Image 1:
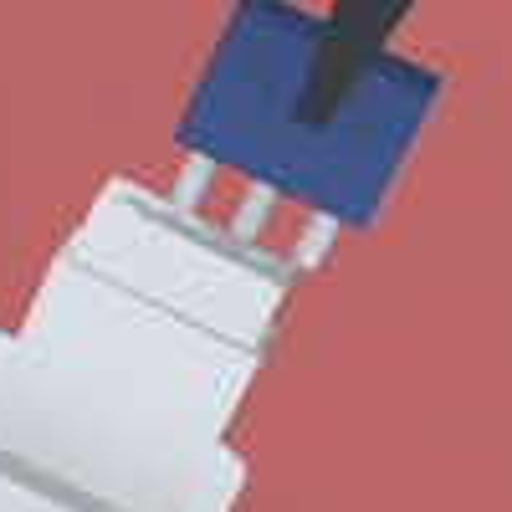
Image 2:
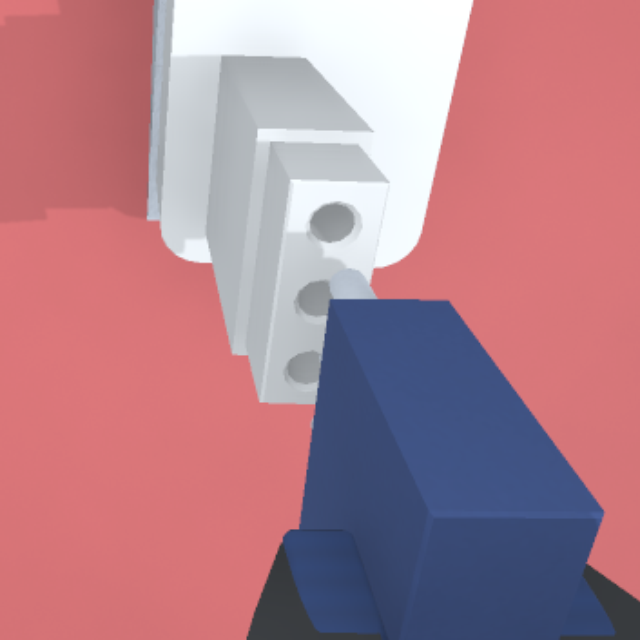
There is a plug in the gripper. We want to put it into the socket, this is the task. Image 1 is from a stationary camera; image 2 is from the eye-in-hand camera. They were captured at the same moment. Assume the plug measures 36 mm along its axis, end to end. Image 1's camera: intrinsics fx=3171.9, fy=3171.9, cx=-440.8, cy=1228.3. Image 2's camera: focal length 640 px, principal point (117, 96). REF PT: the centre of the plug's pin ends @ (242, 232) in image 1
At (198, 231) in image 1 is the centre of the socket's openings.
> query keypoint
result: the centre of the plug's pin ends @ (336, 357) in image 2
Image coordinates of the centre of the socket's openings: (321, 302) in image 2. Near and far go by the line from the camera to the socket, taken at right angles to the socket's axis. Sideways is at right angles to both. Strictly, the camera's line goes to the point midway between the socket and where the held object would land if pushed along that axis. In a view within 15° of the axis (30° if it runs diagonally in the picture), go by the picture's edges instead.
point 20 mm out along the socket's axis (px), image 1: (249, 127)
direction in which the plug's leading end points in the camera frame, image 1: [-0.32, 0.69, 0.65]
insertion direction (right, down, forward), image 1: [-0.32, 0.69, 0.65]
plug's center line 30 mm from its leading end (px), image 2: (437, 591)
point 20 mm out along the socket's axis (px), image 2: (374, 422)
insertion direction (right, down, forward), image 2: [0.01, -0.34, 0.94]
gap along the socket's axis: 2.5 mm
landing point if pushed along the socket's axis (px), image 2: (331, 344)
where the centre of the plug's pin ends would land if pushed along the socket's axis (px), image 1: (236, 244)

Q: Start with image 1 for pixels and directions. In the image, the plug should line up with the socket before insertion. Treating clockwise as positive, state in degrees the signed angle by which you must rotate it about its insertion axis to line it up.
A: +2°

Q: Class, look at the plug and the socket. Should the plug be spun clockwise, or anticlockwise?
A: clockwise

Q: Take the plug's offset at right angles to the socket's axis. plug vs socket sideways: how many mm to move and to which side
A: 7.1 mm, left

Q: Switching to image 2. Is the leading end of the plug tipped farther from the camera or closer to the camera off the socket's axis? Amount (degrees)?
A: 0°
